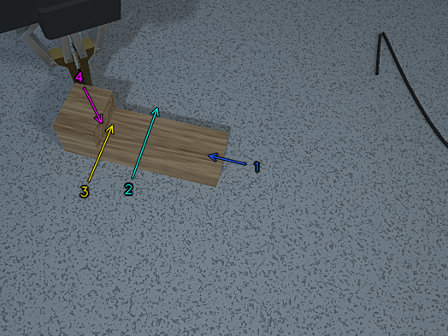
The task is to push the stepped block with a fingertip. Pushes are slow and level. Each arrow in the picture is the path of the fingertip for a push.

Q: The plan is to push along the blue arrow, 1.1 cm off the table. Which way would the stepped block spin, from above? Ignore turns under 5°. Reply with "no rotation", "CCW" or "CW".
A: no rotation
